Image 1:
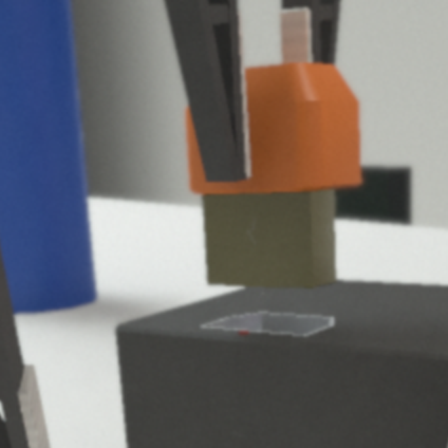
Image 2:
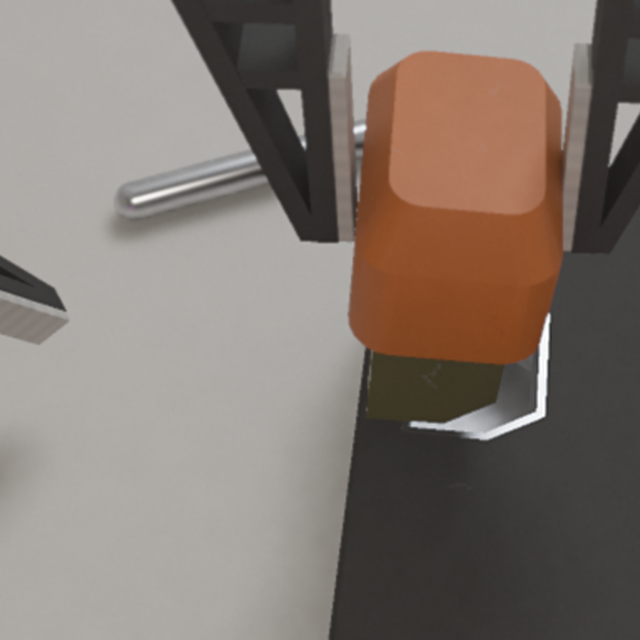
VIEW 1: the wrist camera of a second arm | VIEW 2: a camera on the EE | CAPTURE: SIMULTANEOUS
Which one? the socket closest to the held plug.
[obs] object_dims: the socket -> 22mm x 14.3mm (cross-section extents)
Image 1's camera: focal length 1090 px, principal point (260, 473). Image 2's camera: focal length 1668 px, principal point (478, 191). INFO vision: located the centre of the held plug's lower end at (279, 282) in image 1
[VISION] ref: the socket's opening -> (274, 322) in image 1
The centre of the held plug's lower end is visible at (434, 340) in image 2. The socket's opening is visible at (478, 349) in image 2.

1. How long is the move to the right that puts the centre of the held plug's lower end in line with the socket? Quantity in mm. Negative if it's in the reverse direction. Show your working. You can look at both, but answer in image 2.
Bottom at (434, 340), socket at (478, 349)
Gap along the axis ≈ 8.5 mm
Pushed straight in, it lands at (431, 381)
Its miss has a component of 43.8 px to the left
Scale that way ≈ 8.68 px/mm
Offset = 43.8 / 8.68 = 5.0 mm
So: +5.0

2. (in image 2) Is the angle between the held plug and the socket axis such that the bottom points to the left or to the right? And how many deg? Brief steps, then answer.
Bottom at (434, 340)
30 mm back along its center line: (463, 166)
If it were straight, that would be at (448, 170)
The difference has a component of 14.1 px to the right
At about 10.38 px/mm, that's 14.1 / 10.38 = 1.4 mm
Its top leans asin(1.4 / 30) = 3° that way, so its bottom points to the left
So: 3° left

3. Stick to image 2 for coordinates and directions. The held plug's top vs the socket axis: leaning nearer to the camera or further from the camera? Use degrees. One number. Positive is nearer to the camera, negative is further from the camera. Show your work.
Bottom at (434, 340)
30 mm back along its center line: (463, 166)
If it were straight, that would be at (448, 170)
The difference has a component of 5.4 px further from the camera
At about 8.03 px/mm, that's 5.4 / 8.03 = 0.7 mm
Its top leans asin(0.7 / 30) = 1° that way, so its bottom points nearer to the camera
So: -1

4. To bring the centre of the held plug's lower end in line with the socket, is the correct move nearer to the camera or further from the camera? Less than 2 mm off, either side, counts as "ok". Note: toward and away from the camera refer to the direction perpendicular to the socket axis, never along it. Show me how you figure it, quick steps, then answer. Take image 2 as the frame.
Image 2: bottom at (434, 340), socket at (478, 349)
Image 1: bottom at (279, 282), socket at (274, 322)
Let g be the gap along the axis, d the offset away from image 2's camera, and s the offset to the right in image 2
s ≈ -5.1 mm
In image 2 it looks 0.4 mm out along the axis: 0.54 g + 0.84 d + 0.02 s = 0.4
In image 1 it looks 7.0 mm out along the axis: 0.98 g + 0.11 d + 0.16 s = 7.0
Solving: g = 8.5 mm, d = -4.9 mm
So: Further

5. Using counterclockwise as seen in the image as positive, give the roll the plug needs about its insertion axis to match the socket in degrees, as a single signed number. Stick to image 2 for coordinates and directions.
-2

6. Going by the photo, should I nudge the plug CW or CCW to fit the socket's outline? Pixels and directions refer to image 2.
Nudge it 2° CW.

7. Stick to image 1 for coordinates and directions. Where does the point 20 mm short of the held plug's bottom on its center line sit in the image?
(274, 164)

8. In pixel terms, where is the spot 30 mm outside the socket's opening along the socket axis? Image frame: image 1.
(266, 154)

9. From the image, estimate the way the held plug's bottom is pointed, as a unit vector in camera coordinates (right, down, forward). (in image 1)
[0.05, 0.96, 0.28]

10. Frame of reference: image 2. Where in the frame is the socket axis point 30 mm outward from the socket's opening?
(497, 190)

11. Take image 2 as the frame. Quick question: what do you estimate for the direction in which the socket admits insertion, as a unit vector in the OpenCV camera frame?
[-0.07, 0.62, 0.78]

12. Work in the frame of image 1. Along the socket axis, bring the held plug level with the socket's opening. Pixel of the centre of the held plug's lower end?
(281, 330)

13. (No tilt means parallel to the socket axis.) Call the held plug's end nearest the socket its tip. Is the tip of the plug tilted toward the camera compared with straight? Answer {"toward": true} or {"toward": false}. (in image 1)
{"toward": true}

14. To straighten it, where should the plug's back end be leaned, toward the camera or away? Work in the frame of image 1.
It should be leaned toward the camera.
